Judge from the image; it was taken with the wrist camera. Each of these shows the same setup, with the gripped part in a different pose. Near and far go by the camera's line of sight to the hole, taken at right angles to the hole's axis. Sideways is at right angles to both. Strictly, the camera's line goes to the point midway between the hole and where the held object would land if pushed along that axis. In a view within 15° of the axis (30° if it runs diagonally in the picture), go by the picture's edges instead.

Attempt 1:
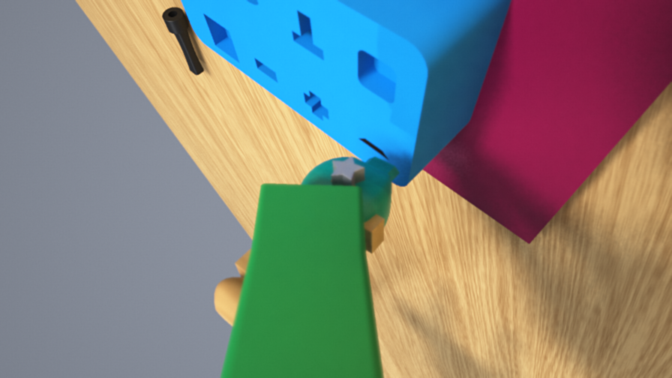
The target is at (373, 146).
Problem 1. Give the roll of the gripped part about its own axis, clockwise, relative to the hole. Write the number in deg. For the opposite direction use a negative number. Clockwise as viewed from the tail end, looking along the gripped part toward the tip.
-9

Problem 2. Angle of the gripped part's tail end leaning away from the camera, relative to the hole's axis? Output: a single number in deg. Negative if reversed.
-10
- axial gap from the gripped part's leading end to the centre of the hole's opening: 8 mm

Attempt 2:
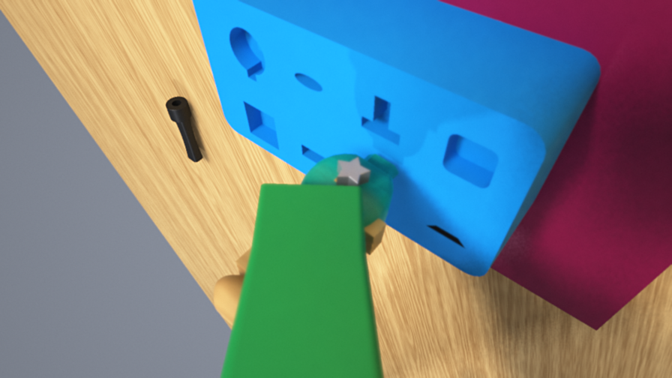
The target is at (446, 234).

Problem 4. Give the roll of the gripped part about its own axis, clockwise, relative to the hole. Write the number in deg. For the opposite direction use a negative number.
5

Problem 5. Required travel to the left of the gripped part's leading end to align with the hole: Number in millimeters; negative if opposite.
-28

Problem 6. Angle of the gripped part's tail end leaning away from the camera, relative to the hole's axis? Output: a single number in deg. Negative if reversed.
0
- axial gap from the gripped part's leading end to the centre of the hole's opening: 2 mm

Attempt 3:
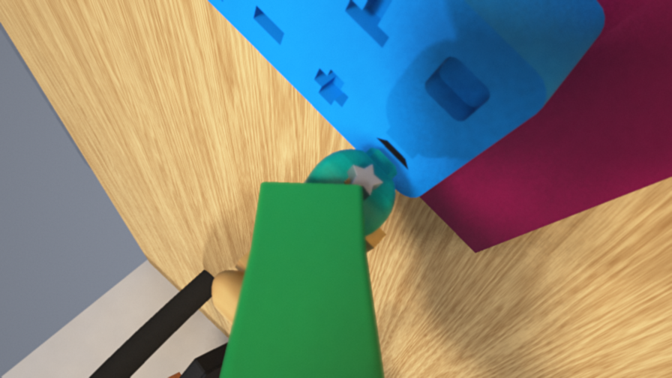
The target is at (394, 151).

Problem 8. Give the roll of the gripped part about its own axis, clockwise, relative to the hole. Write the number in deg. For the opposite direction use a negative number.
0

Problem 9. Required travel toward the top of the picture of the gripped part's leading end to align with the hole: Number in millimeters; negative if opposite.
0

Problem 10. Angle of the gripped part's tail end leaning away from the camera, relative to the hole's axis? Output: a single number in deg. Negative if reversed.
0
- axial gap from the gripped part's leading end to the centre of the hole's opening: 4 mm
